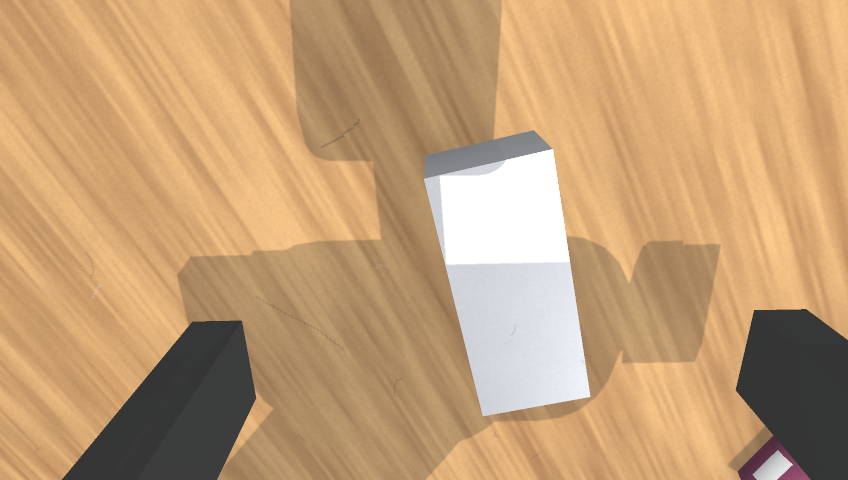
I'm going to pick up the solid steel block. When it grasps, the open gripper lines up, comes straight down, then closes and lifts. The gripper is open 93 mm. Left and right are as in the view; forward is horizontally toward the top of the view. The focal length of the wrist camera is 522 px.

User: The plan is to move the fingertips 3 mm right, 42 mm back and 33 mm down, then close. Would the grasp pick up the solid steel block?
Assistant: No.
